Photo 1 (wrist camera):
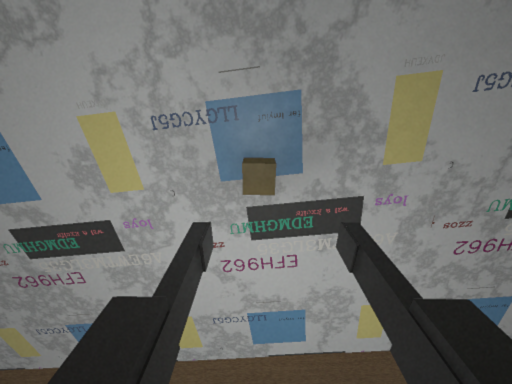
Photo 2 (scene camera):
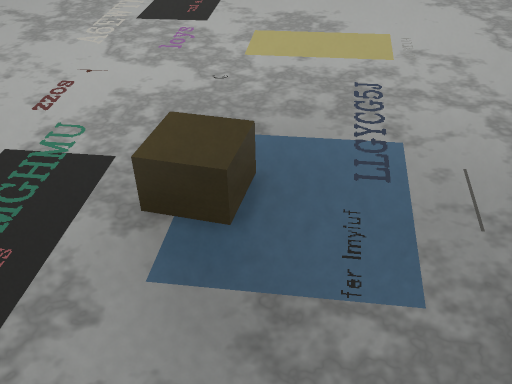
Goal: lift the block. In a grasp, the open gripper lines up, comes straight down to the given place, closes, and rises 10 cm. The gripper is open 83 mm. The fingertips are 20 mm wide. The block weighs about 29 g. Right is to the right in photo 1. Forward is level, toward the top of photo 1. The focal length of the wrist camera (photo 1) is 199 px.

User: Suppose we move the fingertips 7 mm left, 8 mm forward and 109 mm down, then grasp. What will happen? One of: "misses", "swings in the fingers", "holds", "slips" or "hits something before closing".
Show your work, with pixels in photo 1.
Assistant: Open fingertips: (225, 171) and (297, 171)
Their height above the table: 8 mm
Way in: clear.
The fingers overlap it by 17 mm from their tips.
Width at the pads: 35 mm
Once gripped, the pads press on it head-on.
Weight: about 29 g
Center of mass: (258, 176), 4 mm horizontally from the middle of where it's gripped
The pads can hold that.
Answer: holds

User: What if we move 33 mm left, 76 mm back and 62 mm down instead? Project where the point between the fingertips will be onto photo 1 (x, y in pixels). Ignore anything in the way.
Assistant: (238, 256)

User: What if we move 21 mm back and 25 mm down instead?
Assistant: (272, 237)

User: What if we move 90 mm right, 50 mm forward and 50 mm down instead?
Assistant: (387, 143)

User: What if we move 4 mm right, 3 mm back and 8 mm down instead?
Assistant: (279, 231)

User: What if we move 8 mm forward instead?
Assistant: (275, 224)

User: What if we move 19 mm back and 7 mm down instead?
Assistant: (273, 250)

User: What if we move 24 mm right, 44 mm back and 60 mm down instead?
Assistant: (292, 234)

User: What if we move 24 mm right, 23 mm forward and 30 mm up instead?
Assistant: (331, 233)
